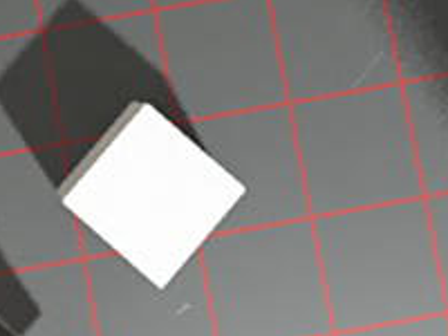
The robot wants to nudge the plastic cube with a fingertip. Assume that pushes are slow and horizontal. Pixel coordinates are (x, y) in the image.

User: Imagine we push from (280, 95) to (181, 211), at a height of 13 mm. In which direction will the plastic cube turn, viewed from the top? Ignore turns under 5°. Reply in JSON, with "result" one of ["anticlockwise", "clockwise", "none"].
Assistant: {"result": "clockwise"}
